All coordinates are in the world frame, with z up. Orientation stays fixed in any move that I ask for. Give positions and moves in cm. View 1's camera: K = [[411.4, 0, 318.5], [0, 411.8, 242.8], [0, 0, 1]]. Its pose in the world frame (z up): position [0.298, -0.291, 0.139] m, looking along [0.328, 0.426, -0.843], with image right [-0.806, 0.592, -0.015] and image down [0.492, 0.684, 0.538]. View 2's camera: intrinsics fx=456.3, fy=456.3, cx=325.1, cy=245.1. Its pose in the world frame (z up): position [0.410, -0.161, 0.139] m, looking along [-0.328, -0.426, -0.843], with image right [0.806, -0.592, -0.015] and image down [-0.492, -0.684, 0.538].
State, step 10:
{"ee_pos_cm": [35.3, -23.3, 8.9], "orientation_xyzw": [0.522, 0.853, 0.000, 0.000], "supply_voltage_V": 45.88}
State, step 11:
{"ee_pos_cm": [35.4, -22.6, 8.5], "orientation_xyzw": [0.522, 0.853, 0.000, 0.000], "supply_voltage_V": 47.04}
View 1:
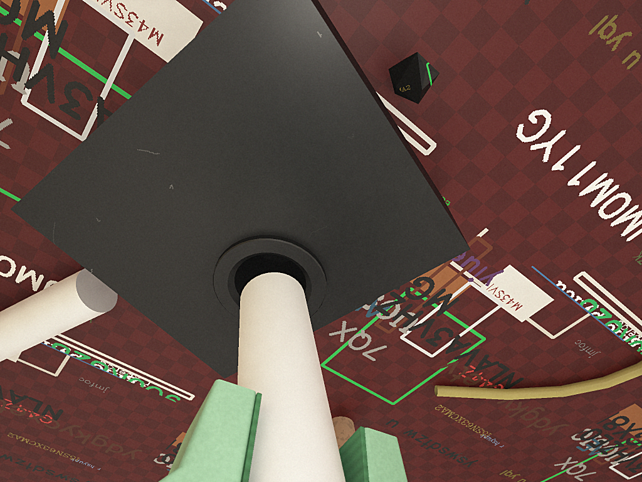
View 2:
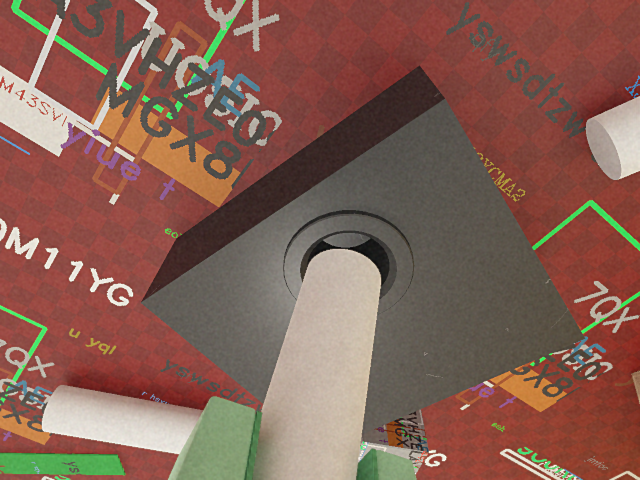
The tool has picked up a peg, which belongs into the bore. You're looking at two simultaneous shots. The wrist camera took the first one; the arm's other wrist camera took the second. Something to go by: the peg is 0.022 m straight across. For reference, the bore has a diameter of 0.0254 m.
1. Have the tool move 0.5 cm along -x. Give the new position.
[34.9, -22.6, 8.5]

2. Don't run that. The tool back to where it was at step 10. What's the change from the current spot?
[-0.1, -0.7, 0.4]

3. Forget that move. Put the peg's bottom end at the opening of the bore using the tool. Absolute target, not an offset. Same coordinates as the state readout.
[35.4, -22.8, 8.0]
